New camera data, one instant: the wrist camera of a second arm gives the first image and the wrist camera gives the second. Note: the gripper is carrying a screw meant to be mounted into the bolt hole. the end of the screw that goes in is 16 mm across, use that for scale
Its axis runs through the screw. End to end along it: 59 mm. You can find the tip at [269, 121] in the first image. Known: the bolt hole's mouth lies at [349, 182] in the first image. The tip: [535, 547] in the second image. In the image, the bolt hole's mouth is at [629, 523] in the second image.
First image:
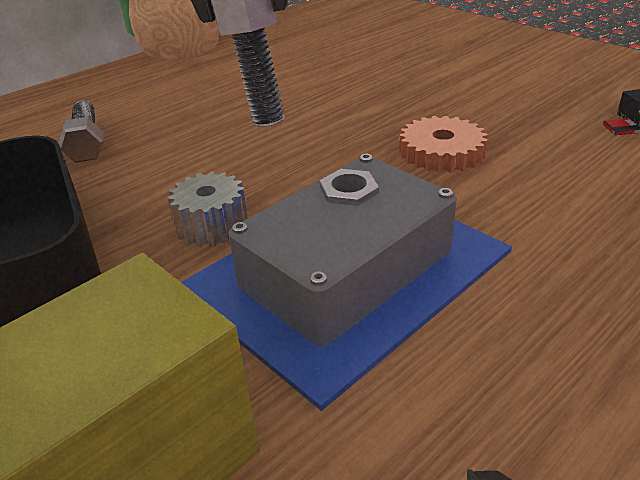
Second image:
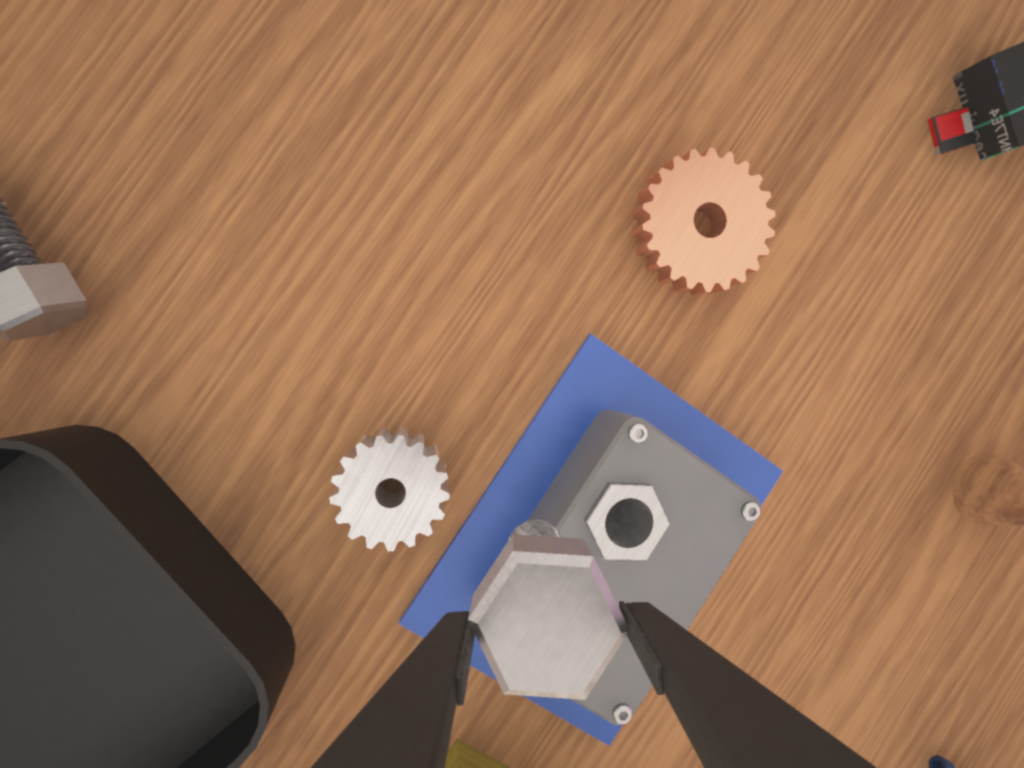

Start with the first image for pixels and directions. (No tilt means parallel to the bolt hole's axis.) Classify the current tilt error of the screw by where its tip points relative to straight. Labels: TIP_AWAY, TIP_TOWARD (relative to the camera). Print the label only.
TIP_TOWARD
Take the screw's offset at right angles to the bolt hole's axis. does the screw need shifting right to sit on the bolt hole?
yes
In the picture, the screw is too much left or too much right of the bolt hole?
Too much left
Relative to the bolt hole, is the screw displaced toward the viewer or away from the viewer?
Away from the viewer
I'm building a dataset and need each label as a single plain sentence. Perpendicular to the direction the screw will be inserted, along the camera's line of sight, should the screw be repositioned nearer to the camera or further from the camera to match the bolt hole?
It should be repositioned nearer to the camera.
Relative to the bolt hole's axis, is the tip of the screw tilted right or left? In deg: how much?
7° right
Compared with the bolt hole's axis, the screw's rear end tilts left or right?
left
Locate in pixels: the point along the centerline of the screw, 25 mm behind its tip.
[257, 68]
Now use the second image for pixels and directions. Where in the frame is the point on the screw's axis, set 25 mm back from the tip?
[539, 572]
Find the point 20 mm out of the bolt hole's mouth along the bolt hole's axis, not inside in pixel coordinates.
[652, 541]
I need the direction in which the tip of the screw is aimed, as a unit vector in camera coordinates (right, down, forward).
[0.00, 0.05, 1.00]
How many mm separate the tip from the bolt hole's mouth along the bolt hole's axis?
29.1 mm
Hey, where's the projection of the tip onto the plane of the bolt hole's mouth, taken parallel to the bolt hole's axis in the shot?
[518, 518]
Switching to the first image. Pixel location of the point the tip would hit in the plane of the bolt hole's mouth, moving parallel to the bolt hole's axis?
[275, 174]
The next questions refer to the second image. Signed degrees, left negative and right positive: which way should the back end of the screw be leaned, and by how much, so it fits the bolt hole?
+9°
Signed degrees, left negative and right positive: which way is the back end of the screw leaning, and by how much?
-9°
